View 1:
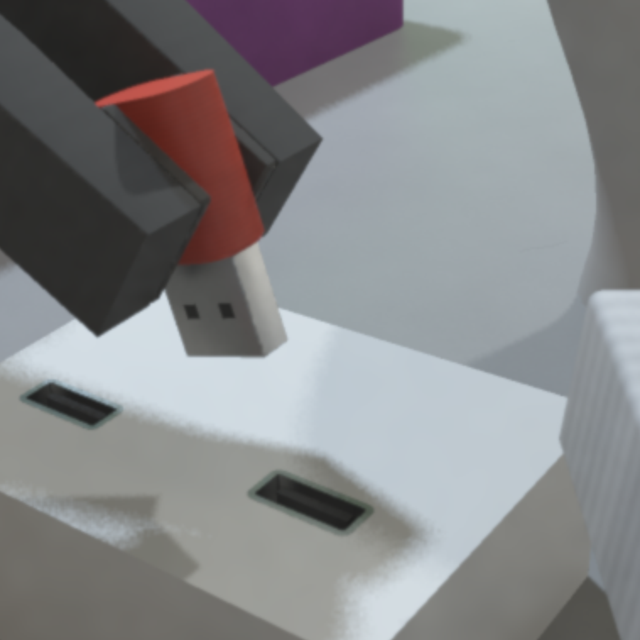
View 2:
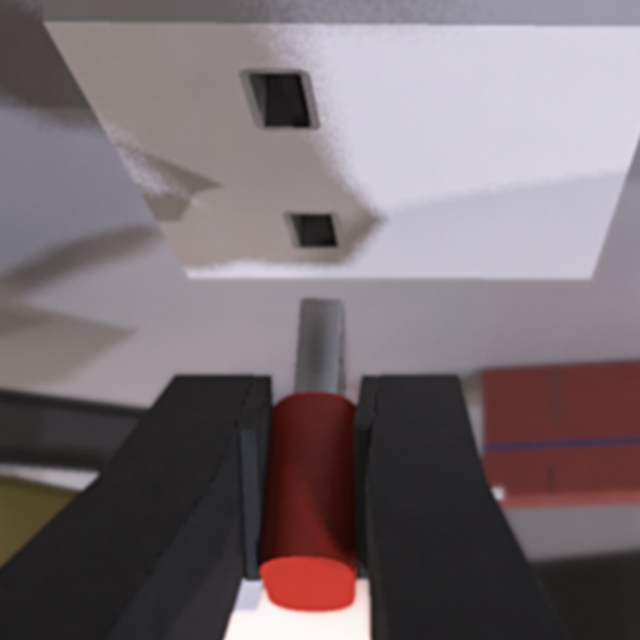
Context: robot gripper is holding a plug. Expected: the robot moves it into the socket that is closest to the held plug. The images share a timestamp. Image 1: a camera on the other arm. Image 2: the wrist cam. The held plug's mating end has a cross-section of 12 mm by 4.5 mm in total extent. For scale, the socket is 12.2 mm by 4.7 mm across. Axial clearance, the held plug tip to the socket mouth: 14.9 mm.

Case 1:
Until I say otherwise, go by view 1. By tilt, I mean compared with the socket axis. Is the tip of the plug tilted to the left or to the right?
The tip is tilted to the right.

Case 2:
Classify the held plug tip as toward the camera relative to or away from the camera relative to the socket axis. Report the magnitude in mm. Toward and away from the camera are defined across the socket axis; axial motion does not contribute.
9 mm away

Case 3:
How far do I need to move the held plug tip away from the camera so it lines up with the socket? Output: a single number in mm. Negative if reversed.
-9

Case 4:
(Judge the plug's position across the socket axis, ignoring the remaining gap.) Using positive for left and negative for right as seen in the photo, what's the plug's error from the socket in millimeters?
+7 mm

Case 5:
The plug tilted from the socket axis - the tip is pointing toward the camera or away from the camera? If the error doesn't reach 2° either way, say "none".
toward

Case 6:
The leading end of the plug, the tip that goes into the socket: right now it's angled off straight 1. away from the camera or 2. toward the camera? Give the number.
2

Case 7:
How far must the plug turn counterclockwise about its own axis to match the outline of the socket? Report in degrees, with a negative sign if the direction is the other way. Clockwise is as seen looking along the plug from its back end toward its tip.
0

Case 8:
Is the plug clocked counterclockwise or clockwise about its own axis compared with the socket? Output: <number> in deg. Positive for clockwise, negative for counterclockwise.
0
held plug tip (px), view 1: (237, 349)
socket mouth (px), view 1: (309, 501)
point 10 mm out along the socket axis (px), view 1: (306, 426)
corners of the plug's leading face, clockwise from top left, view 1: (186, 358), (211, 341), (289, 340), (265, 358)
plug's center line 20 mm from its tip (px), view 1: (181, 180)
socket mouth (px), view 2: (315, 230)
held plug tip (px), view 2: (325, 327)
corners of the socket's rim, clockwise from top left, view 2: (289, 213), (331, 213), (338, 247), (299, 247)
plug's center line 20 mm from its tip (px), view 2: (314, 492)
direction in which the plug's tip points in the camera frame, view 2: [0.00, -0.86, 0.51]
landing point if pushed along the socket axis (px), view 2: (327, 198)
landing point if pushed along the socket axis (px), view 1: (244, 460)

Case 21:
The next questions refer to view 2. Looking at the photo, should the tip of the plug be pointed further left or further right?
It should be pointed further left.

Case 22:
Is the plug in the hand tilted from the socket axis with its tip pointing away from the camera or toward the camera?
away

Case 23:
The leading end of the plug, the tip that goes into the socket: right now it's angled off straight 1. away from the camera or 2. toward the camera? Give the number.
1
